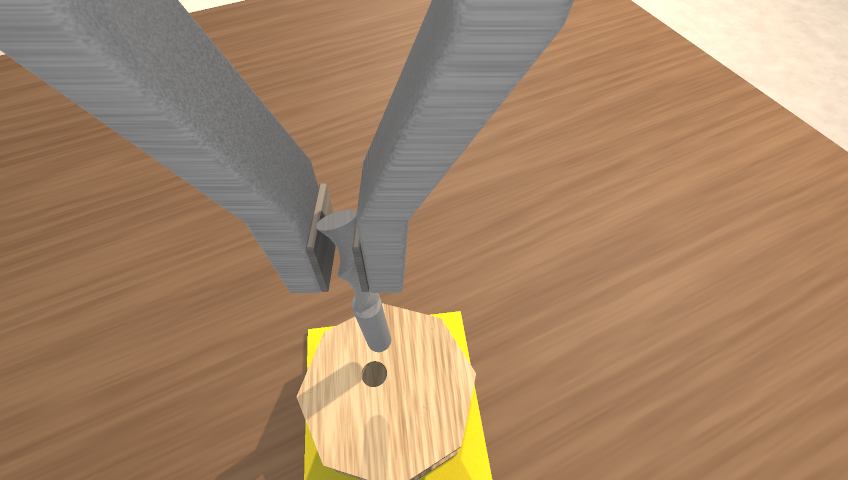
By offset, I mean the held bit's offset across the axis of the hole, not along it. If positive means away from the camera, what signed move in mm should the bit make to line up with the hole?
-6.5 mm
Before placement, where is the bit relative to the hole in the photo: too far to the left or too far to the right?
It's too far to the right.
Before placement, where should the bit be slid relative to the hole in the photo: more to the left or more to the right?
It should be slid more to the left.
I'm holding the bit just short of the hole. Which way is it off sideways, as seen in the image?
Right.
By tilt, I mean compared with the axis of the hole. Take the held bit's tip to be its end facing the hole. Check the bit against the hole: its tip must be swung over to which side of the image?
Left
